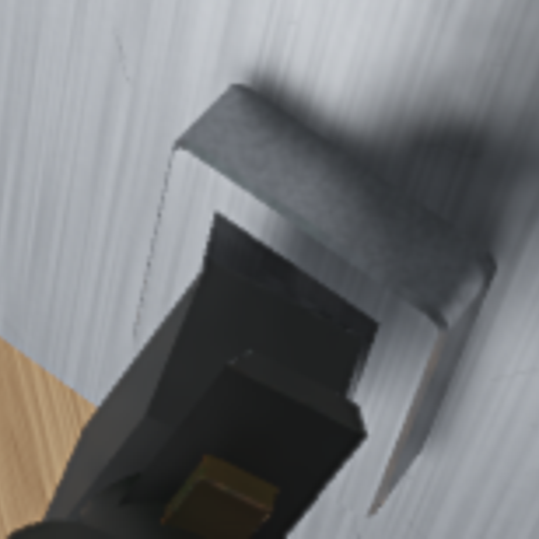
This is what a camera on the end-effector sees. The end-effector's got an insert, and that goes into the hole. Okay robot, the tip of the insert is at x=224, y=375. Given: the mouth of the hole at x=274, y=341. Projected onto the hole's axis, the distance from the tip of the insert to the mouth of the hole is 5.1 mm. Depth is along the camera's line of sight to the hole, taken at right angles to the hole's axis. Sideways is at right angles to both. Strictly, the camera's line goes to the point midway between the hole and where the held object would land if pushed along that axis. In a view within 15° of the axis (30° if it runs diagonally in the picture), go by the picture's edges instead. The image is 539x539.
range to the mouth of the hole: 11.5 cm
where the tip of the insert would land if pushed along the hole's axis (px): x=287, y=302
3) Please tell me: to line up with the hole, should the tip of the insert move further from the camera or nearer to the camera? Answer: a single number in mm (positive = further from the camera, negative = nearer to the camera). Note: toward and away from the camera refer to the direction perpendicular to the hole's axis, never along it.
4
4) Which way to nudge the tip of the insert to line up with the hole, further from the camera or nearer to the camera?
further
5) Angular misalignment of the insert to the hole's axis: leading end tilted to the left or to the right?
left
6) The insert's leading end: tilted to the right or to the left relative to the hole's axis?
left
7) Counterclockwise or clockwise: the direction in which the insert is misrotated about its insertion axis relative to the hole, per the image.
clockwise
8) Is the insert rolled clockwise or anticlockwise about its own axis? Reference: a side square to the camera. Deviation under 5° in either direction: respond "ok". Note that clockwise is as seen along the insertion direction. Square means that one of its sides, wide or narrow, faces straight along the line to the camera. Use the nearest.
clockwise
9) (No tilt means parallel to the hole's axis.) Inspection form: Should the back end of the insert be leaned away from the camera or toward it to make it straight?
The back end should be leaned 19° away from the camera.
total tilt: 25°
